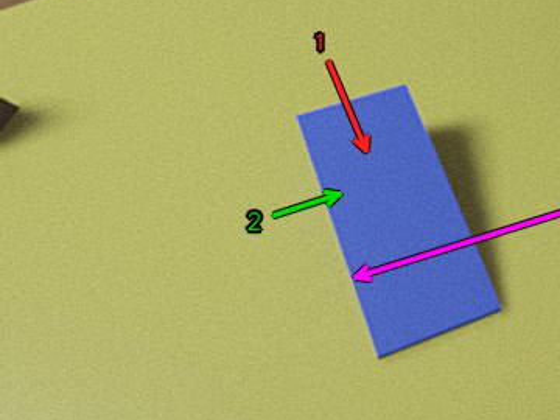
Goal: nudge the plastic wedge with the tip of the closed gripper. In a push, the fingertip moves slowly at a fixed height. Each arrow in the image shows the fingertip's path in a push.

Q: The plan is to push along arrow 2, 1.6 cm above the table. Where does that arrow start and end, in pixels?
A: From (274, 215) to (339, 194)

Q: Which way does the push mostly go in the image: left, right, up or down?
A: right

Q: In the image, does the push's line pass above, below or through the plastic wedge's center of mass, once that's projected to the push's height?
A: Through it

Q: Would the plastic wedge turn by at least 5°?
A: No
